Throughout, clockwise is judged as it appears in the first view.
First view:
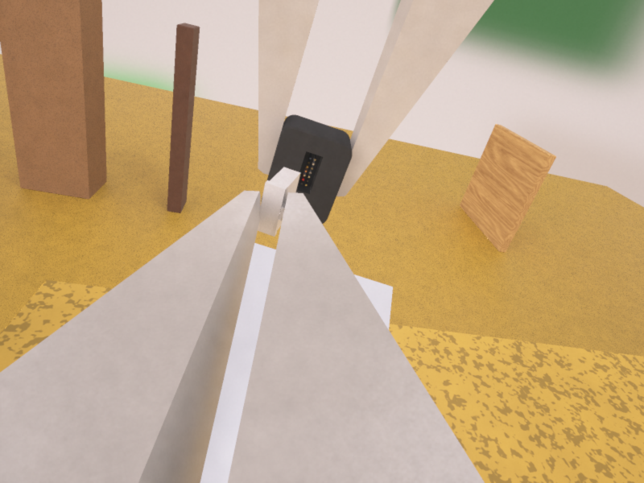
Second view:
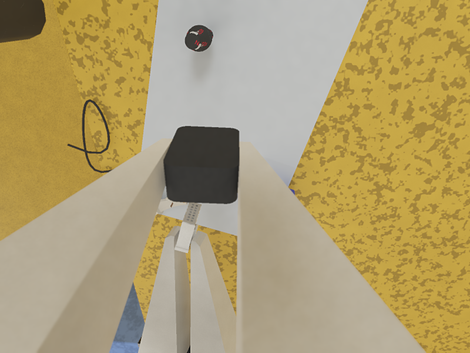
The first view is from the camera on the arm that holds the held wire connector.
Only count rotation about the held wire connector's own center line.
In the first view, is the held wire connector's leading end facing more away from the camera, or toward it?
away
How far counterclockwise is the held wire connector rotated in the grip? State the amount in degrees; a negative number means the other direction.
-11.9
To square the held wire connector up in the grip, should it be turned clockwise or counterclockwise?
counterclockwise
